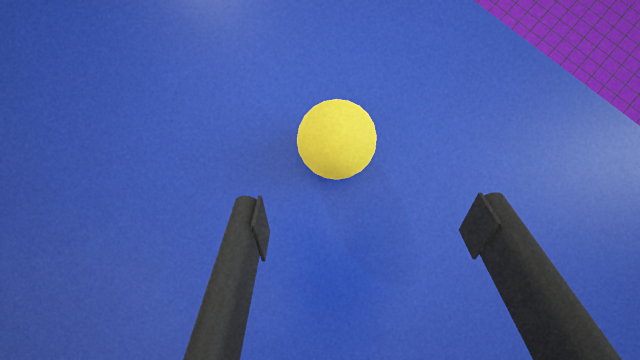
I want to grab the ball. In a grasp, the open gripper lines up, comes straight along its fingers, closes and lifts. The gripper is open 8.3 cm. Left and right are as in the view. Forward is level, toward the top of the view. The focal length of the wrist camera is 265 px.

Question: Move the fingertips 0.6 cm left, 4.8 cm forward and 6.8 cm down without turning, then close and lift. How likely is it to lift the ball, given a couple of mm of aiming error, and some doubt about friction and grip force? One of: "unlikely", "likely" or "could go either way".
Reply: likely
